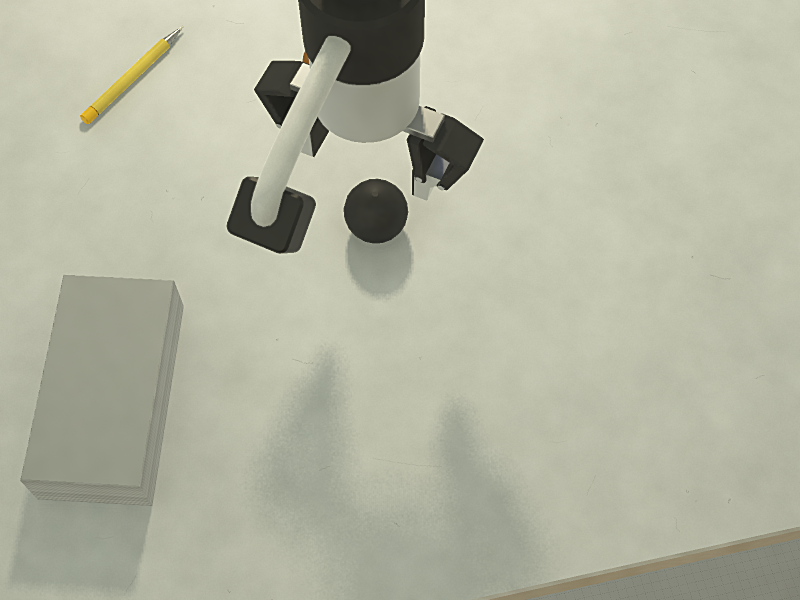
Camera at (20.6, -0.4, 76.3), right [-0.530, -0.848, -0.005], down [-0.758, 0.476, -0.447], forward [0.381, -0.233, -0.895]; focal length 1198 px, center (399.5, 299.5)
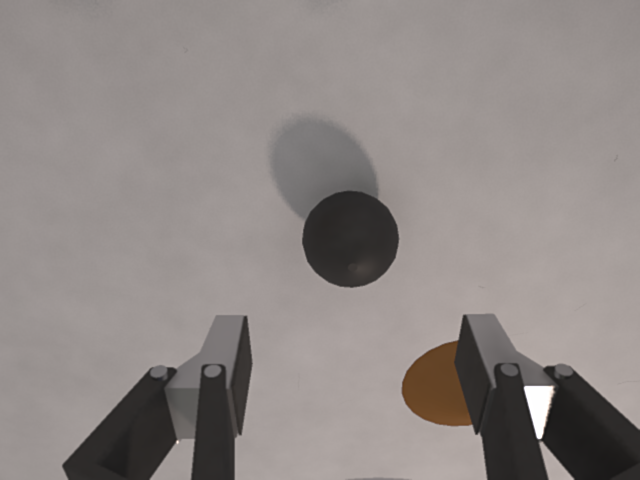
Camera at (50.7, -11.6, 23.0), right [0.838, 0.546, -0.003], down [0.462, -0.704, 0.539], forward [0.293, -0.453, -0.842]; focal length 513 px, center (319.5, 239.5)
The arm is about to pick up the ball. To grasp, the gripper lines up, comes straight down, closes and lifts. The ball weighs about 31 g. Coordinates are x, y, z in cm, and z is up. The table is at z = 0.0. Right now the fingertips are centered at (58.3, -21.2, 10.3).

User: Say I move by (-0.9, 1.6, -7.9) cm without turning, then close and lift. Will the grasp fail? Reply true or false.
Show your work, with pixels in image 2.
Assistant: Open fingertips: (271, 185) and (427, 184)
Their height above the table: 2.4 cm
Way in: clear.
The fingers overlap it by 1.4 cm from their tips.
They only catch its edge, so the first finger pushes it aside.
Answer: true
